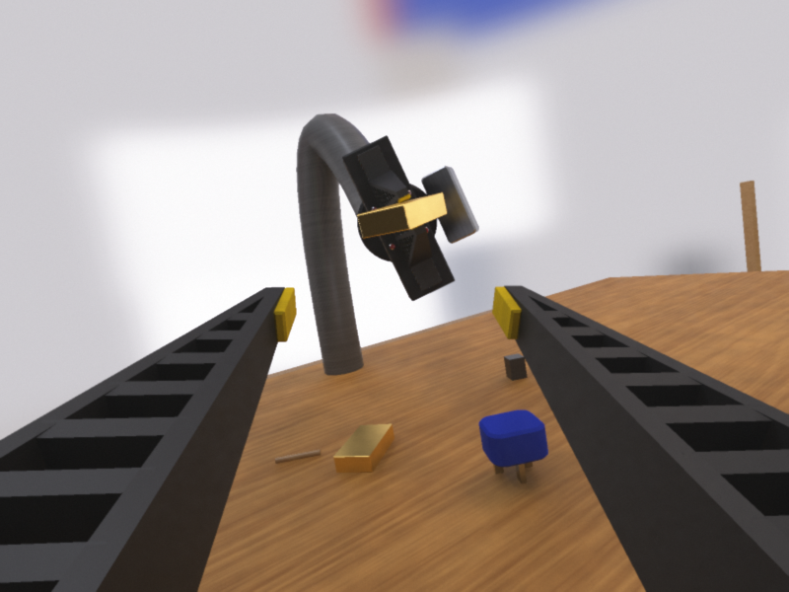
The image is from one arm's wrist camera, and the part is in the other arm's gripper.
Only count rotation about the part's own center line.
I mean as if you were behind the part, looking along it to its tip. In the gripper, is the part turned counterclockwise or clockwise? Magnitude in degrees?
13° counterclockwise
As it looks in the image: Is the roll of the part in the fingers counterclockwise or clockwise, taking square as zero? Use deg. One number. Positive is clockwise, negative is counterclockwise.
+13
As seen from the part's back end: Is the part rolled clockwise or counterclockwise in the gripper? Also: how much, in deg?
13° counterclockwise
